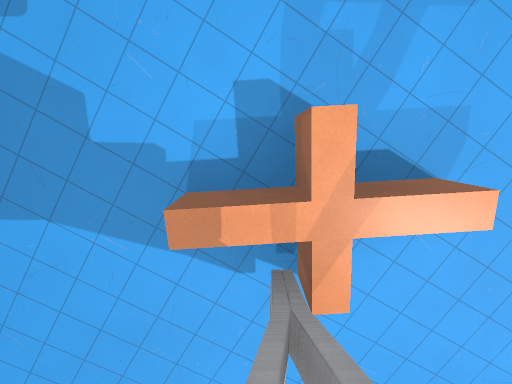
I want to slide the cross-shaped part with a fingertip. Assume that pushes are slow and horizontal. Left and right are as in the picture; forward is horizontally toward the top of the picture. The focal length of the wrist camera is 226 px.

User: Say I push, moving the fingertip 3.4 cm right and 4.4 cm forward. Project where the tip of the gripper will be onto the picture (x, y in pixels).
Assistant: [361, 197]

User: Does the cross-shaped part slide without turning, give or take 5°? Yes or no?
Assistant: No
